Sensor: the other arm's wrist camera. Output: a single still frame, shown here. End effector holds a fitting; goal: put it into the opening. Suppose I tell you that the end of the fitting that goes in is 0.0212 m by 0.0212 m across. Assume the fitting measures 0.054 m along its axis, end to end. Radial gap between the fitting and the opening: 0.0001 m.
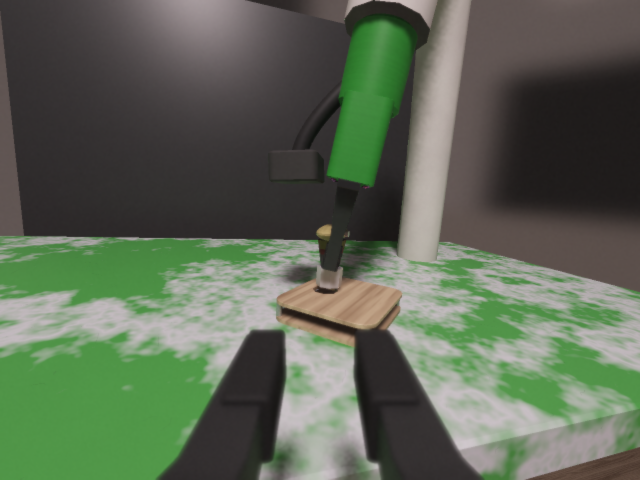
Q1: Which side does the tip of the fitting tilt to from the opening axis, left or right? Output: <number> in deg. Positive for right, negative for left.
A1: -1

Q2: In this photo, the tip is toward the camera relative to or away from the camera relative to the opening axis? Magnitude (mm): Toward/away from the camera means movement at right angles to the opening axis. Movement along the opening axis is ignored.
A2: Can't tell exactly from this view: probably between 1 mm toward and 11 mm away. I'd look again from closer, or from another side.

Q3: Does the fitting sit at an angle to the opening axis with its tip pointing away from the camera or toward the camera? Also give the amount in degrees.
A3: toward, 2°

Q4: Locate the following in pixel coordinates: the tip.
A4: [328, 285]

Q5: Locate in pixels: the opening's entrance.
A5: [325, 289]

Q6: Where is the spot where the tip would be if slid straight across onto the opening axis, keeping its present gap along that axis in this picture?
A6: [325, 285]

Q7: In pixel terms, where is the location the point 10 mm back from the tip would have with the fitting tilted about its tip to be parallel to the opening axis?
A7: [329, 274]

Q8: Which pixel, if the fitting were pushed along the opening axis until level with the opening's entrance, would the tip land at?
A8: [328, 289]
